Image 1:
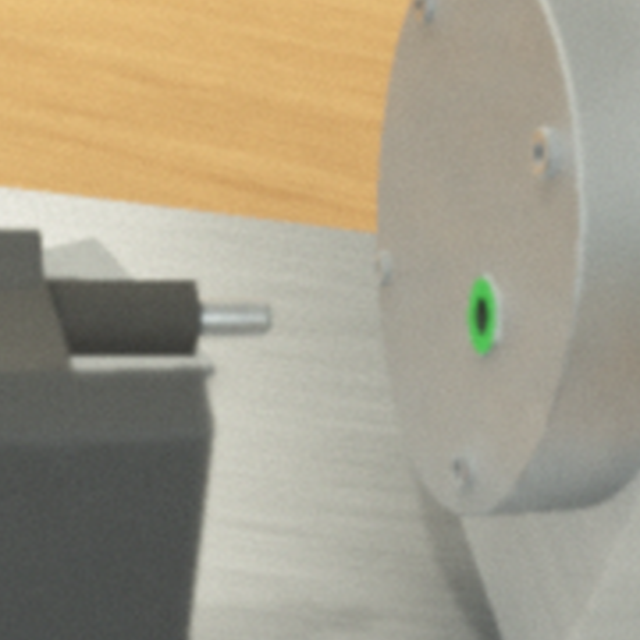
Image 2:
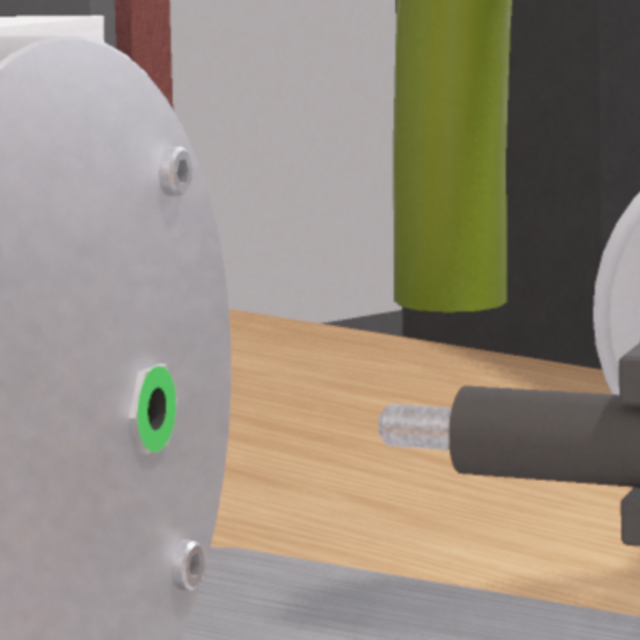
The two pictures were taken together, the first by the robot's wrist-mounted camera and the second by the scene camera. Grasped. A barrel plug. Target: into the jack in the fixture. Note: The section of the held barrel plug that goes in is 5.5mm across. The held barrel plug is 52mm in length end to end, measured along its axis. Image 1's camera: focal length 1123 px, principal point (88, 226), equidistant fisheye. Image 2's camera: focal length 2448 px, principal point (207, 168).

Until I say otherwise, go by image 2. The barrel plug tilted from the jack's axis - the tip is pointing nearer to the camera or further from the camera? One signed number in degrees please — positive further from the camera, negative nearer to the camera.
0

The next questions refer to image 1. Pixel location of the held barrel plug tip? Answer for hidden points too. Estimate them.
(269, 318)

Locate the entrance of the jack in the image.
(481, 315)

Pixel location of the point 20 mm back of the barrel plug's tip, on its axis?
(132, 318)

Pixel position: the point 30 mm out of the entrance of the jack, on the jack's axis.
(290, 317)

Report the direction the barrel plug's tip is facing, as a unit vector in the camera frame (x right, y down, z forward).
[1.00, 0.01, 0.02]

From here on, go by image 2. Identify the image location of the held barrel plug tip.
(383, 424)

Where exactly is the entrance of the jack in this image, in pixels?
(156, 408)

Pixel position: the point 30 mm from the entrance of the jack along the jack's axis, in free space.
(361, 422)

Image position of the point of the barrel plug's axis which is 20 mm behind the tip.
(530, 434)

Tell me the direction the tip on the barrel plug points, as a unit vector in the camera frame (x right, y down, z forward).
[-0.90, -0.02, 0.43]

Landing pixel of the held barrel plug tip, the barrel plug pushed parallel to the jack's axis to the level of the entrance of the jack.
(157, 409)

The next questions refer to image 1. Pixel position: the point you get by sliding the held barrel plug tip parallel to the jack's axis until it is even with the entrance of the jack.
(481, 317)
